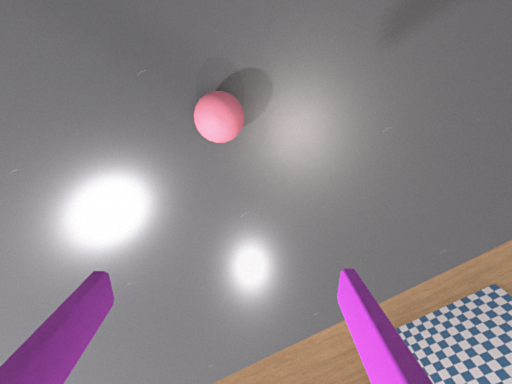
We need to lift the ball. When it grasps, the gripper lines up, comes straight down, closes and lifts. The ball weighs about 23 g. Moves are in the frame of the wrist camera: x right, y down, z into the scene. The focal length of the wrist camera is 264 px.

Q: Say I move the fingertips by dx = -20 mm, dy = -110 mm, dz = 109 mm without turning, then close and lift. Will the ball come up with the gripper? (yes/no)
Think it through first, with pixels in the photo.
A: Open fingertips: [160, 104] and [273, 104]
Their height above the table: 22 mm
Way in: clear.
The fingers overlap it by 19 mm from their tips.
Width at the pads: 40 mm
Once gripped, the pads press on it about 20° from head-on.
Weight: about 23 g
Center of mass: [219, 117], 10 mm horizontally from the middle of where it's gripped
The pads can hold that.
Answer: yes

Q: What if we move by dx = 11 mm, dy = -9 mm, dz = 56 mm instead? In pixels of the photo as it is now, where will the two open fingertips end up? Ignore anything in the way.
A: [179, 240] and [328, 239]

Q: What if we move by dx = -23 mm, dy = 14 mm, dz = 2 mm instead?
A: [58, 317] and [282, 315]

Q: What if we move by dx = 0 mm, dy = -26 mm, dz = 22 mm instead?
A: [136, 216] and [324, 215]

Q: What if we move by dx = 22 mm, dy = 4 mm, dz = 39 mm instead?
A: [189, 269] and [355, 267]
